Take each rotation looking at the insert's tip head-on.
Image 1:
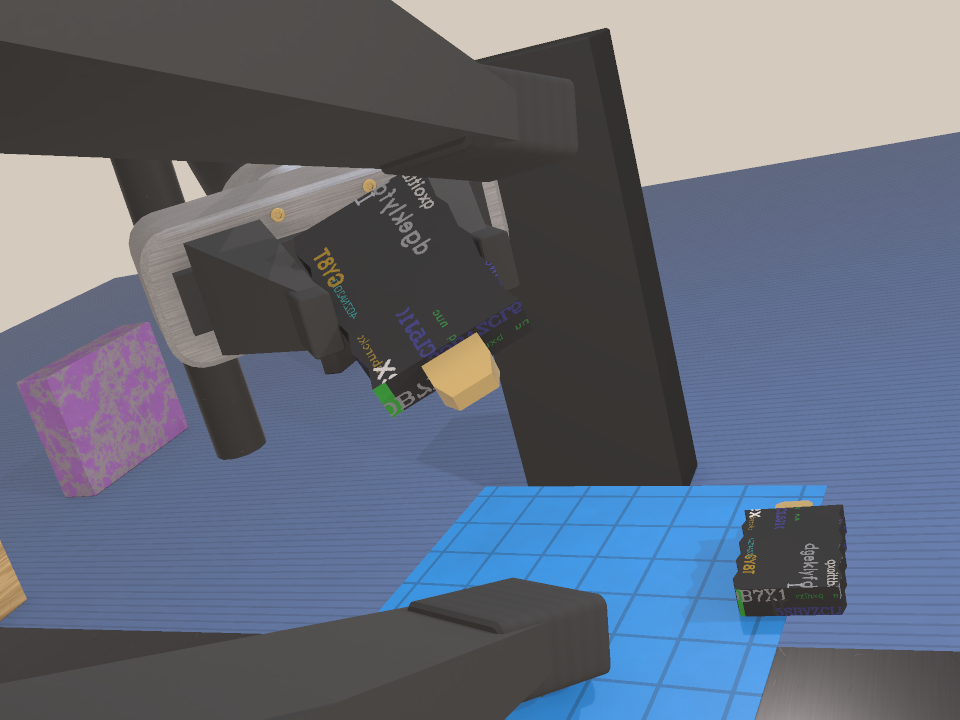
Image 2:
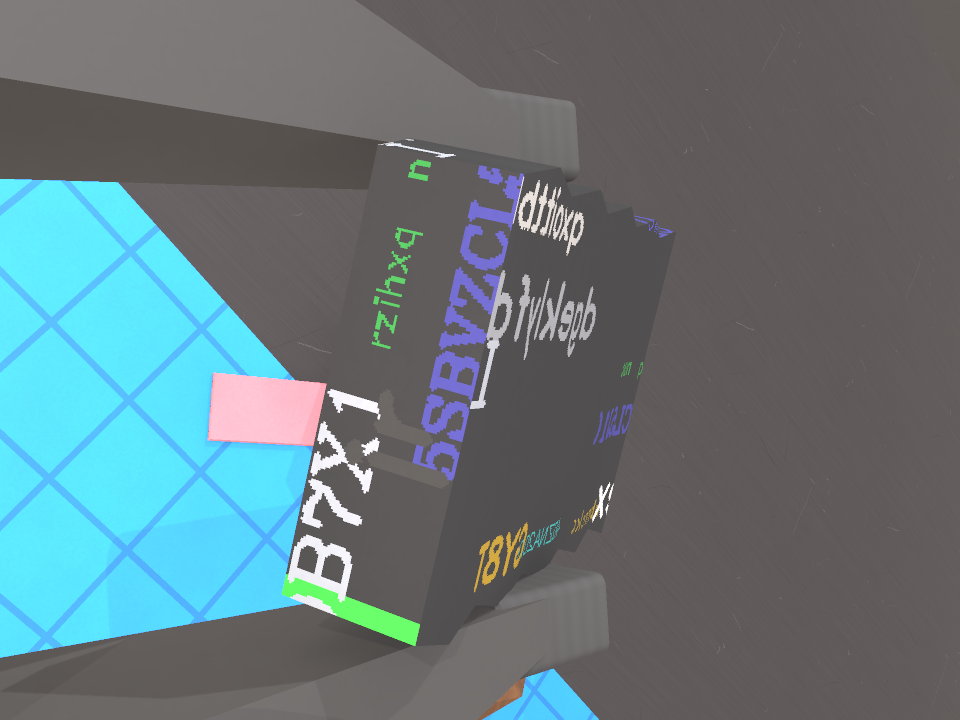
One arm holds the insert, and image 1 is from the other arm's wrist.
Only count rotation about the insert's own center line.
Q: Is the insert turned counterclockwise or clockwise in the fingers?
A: counterclockwise

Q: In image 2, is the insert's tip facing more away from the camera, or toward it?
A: away

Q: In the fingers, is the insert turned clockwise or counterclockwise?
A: counterclockwise
